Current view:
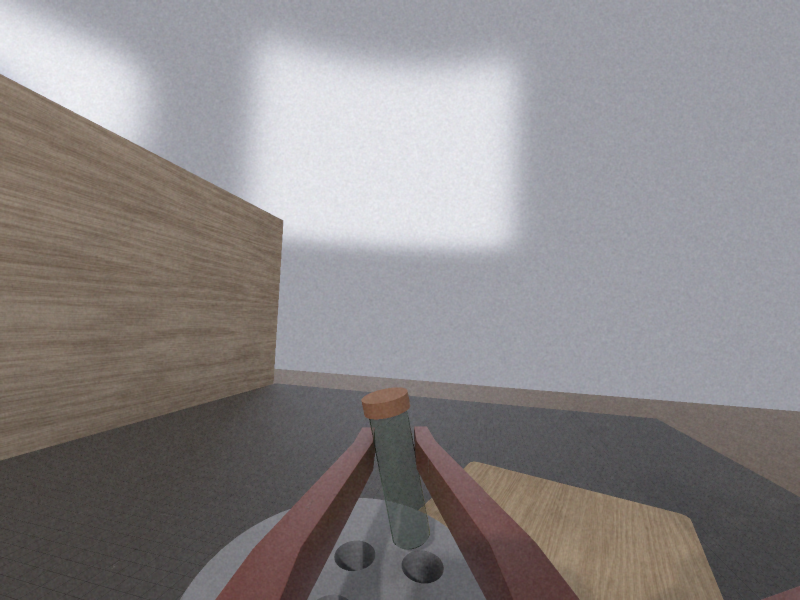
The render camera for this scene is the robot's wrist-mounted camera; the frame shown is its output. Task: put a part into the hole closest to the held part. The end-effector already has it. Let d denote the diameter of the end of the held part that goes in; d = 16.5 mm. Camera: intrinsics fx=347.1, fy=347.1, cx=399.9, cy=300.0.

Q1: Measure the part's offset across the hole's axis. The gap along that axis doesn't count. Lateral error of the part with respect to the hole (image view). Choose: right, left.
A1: Left
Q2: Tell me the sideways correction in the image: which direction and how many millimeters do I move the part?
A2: Right, 4.9 mm
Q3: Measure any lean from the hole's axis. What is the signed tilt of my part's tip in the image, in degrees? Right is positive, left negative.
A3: 12°
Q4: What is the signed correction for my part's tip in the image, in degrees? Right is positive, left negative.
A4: -12°
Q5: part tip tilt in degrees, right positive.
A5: 12
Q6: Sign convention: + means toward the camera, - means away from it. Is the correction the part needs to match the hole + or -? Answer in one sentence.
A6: The correction is +.
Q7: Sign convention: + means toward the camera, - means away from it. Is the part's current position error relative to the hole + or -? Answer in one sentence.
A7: The error is -.
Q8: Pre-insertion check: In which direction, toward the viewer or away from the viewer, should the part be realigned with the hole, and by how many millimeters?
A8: Toward the viewer, 4.8 mm
